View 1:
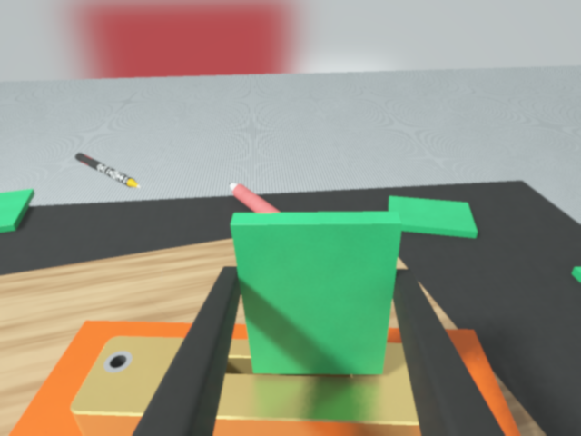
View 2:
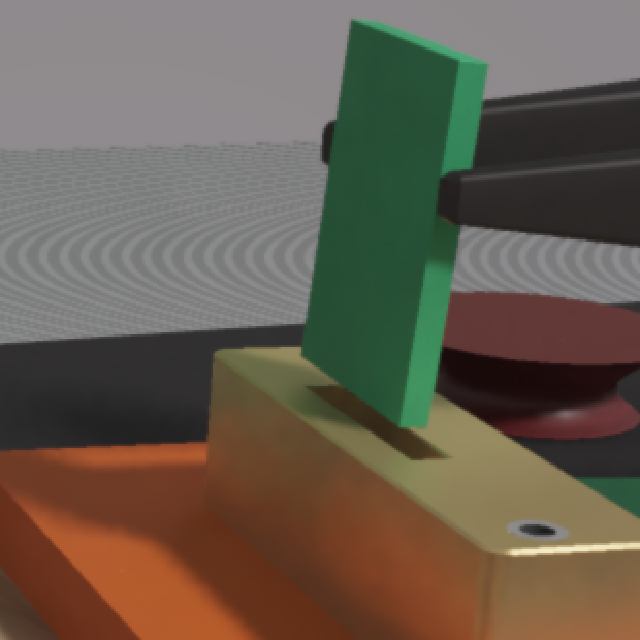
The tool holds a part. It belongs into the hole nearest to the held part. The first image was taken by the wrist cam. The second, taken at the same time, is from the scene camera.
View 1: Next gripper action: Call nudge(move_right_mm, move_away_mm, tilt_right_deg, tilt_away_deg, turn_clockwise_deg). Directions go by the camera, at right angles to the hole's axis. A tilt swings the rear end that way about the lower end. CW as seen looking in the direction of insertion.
nudge(-13.7, 2.9, 1, 3, 0)
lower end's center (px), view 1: (317, 367)
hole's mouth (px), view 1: (285, 366)
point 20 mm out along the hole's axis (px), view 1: (284, 333)
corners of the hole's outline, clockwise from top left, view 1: (223, 356), (349, 359), (351, 376), (219, 372)
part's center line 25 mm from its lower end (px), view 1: (316, 327)
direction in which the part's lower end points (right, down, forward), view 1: [0.03, 0.84, 0.55]
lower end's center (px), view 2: (361, 390)
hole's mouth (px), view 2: (375, 420)
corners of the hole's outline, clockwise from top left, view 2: (307, 386), (342, 385), (450, 457), (412, 459)
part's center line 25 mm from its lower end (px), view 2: (378, 281)
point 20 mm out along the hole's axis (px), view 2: (384, 331)
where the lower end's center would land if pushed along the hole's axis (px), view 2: (360, 403)
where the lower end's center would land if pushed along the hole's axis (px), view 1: (317, 371)
